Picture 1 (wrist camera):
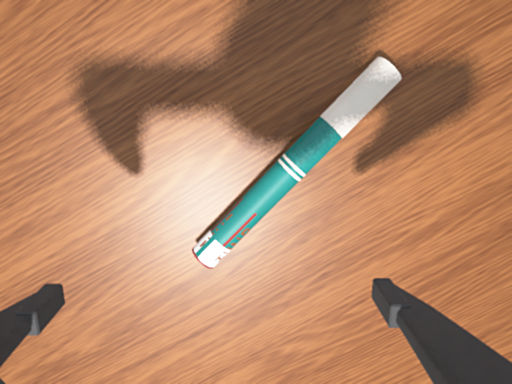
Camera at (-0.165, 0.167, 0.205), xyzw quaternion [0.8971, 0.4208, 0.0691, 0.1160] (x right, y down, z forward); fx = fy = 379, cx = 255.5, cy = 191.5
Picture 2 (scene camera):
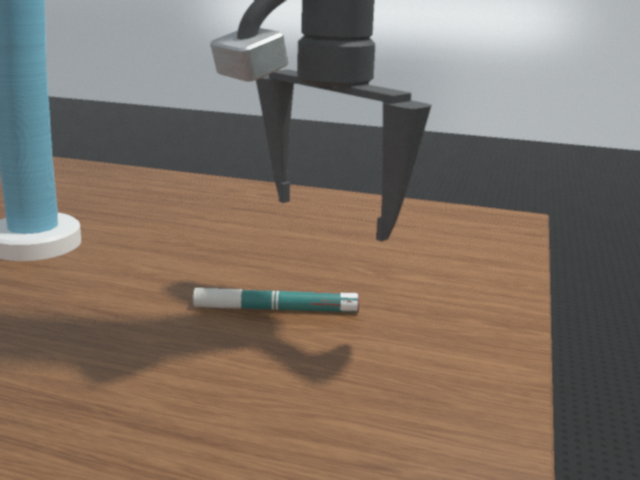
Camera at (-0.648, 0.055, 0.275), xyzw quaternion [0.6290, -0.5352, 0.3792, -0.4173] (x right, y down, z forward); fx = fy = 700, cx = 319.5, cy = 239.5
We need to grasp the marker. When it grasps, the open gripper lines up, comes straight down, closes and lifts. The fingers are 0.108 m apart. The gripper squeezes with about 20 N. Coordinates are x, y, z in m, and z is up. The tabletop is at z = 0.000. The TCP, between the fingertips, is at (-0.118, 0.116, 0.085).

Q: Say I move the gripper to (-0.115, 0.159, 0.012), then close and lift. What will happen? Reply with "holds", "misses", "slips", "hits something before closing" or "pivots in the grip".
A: slips
